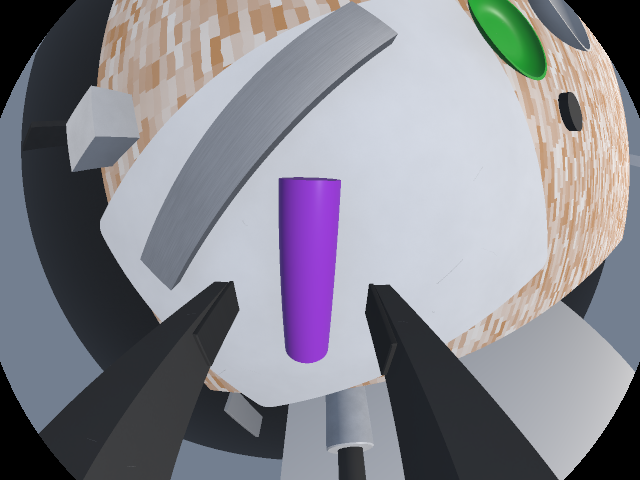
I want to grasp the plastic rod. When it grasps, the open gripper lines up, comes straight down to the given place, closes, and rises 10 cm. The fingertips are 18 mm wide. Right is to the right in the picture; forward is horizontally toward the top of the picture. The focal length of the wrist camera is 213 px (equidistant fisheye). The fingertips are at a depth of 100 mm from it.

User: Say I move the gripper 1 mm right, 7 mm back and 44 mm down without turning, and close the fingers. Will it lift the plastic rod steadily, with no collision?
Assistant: Yes

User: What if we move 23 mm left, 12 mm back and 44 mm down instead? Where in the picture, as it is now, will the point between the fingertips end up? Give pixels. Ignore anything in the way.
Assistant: (273, 276)

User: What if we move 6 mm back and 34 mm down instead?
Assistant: (305, 276)

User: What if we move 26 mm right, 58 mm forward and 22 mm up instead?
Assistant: (374, 175)

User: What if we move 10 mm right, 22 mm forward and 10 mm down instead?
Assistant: (320, 248)

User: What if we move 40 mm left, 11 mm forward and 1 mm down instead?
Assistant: (219, 274)

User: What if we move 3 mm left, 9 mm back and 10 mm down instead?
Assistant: (296, 302)

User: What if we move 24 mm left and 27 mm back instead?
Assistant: (260, 335)

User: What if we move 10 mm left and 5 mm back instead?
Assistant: (280, 306)
